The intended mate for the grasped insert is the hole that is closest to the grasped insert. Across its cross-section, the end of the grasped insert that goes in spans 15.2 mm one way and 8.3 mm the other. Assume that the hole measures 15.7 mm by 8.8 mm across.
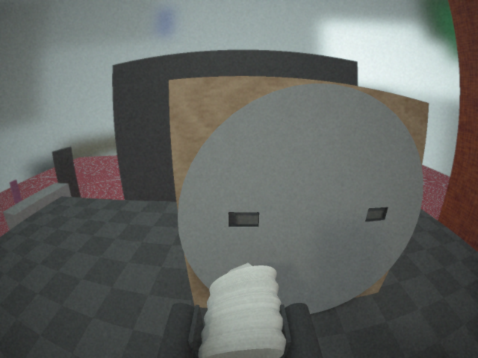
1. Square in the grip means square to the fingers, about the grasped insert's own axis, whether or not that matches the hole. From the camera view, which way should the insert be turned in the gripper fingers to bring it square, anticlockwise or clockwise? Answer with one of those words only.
clockwise
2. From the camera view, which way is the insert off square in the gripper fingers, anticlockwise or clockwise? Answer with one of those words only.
anticlockwise
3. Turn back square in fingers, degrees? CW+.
+31°
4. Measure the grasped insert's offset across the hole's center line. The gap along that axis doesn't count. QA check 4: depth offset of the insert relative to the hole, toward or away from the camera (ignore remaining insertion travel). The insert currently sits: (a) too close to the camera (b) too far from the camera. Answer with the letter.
b
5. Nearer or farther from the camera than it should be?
farther
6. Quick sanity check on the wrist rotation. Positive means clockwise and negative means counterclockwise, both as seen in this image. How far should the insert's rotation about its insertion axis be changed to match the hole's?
31°
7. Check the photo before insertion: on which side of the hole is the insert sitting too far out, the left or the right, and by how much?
The left, 1 mm
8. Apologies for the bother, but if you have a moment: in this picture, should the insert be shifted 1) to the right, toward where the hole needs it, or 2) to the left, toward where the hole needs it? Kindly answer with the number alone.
1
